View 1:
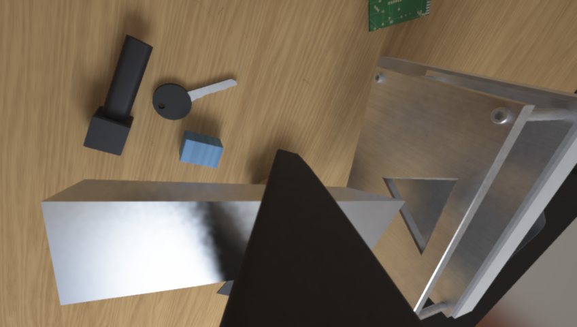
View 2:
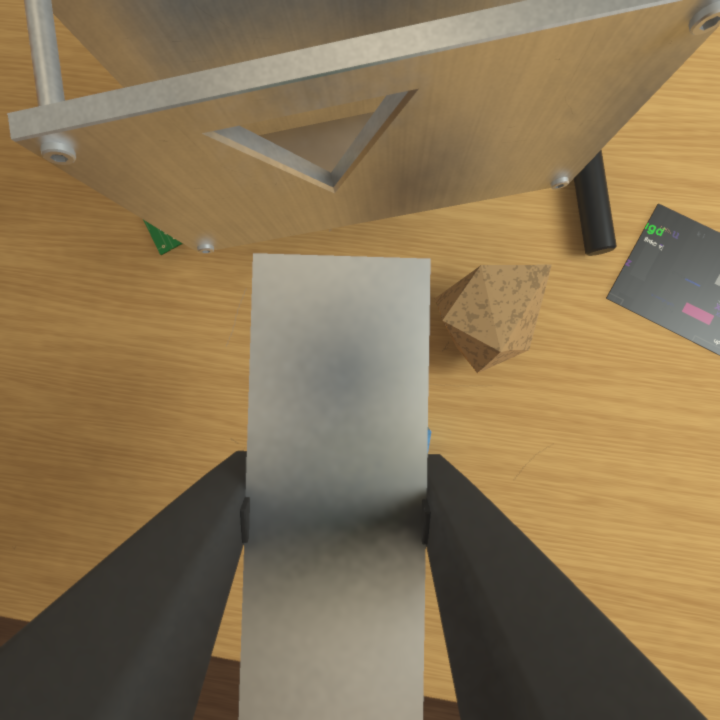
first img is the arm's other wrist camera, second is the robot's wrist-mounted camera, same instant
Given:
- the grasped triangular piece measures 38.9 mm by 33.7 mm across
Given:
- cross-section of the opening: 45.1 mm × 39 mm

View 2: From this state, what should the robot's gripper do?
Tilt the grasped triangular piece's tail end 10° right, pivoting on its leading end. Twist it 6° counterclockwise, as seen from its tail end. Then push it straight in.
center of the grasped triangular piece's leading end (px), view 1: [368, 215]
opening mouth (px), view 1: [416, 203]
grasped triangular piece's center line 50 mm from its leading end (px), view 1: [275, 219]
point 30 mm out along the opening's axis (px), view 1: [371, 212]
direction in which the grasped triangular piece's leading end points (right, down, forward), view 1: [0.89, 0.07, 0.46]
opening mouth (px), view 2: [319, 146]
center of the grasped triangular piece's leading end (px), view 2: [342, 268]
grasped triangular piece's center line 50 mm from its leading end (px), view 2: [338, 473]
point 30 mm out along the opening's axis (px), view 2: [338, 262]
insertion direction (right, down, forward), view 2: [-0.16, -0.99, 0.03]
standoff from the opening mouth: 31.9 mm
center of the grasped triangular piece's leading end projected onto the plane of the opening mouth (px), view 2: [322, 143]
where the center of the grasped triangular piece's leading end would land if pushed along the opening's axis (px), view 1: [417, 206]
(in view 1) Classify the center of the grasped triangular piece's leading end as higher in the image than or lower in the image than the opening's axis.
lower
